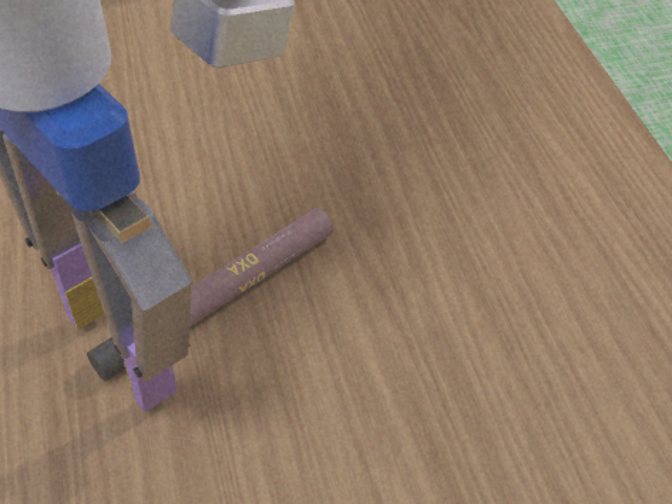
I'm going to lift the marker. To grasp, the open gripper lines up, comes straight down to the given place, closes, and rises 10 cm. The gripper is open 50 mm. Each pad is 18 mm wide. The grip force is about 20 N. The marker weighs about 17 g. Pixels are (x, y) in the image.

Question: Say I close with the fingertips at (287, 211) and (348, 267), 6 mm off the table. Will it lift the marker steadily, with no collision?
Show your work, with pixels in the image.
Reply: Way in: clear.
The fingers overlap it by 10 mm from their tips.
Width at the pads: 15 mm
Once gripped, the pads press on it head-on.
Weight: about 17 g
Center of mass: (216, 290), 63 mm horizontally from the middle of where it's gripped
The pads can hold that.
Answer: Yes.
